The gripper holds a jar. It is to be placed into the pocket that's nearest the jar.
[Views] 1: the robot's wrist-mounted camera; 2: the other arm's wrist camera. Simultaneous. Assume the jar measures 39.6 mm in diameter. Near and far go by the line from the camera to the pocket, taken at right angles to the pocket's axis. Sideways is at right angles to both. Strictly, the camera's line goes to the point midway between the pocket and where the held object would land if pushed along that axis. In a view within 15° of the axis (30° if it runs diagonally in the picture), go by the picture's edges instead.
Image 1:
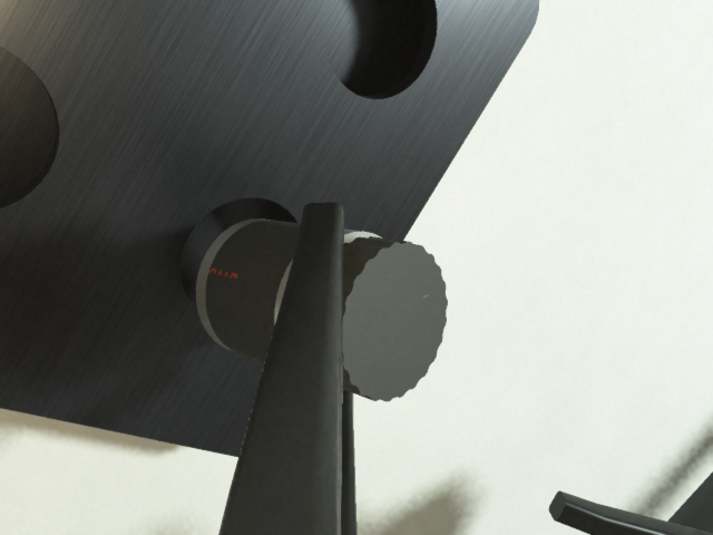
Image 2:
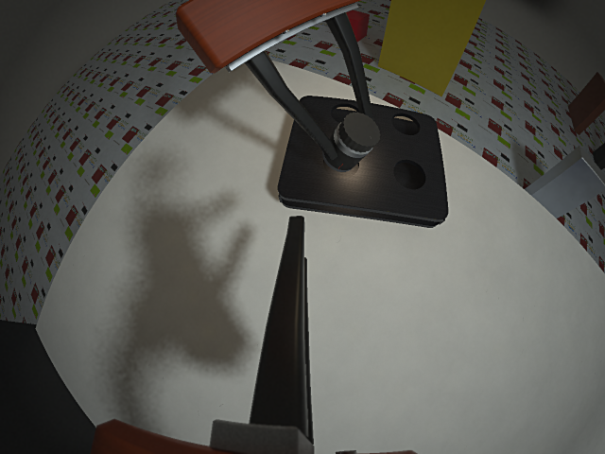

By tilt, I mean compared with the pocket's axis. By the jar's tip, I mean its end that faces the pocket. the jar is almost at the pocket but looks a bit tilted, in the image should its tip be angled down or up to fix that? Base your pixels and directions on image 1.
its tip should be angled up.

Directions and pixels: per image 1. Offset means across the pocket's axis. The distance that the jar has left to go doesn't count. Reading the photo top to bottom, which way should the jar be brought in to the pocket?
Toward the top

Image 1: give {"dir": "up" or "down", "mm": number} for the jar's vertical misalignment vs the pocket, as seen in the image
{"dir": "down", "mm": 3.9}

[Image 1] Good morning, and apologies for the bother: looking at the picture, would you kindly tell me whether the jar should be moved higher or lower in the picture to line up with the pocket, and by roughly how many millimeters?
Higher, by 3.9 mm
